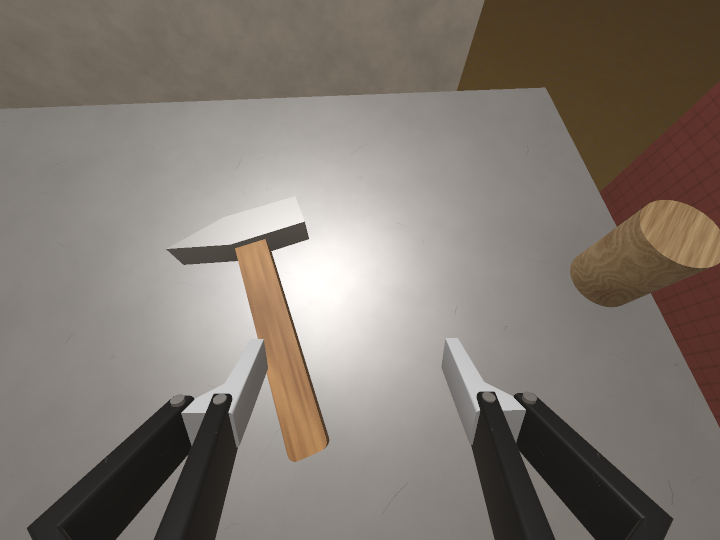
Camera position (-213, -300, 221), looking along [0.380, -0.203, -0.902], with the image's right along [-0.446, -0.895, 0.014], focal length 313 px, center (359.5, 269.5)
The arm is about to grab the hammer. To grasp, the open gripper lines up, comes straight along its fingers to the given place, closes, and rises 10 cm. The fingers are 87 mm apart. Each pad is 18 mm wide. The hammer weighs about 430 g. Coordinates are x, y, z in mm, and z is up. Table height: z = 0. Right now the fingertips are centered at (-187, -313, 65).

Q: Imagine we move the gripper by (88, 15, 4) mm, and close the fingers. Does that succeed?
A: No.
